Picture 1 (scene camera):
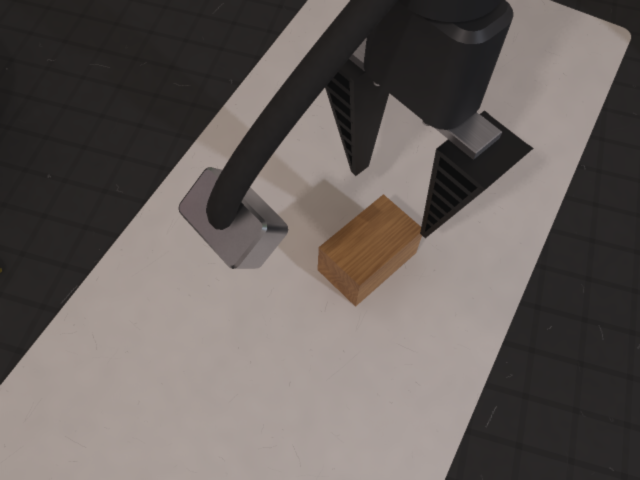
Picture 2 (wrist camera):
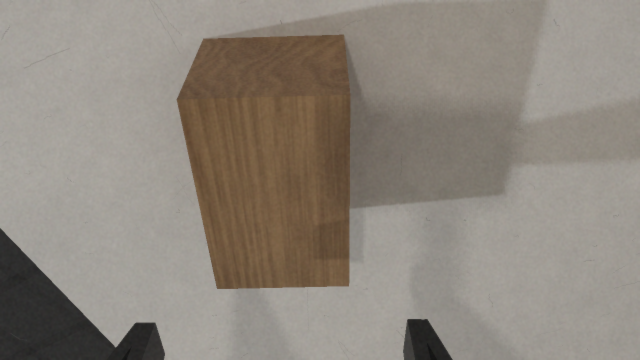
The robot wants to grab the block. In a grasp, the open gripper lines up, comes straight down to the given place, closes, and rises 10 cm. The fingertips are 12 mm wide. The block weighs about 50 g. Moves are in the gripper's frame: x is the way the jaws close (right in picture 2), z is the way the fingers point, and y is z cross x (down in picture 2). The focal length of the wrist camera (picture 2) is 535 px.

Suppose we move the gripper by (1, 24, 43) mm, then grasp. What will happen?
The fingers miss it, and close on air.

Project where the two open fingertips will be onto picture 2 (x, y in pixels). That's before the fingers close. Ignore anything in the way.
(207, 274) and (385, 271)

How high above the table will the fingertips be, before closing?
19 mm
